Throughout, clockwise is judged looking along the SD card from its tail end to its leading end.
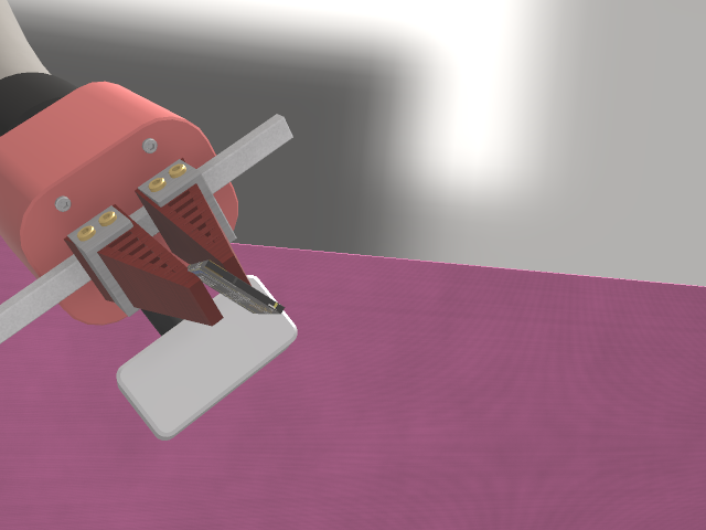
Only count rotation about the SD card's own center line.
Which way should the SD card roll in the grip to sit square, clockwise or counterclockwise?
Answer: counterclockwise
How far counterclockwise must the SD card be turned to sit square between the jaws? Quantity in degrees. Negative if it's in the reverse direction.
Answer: 22
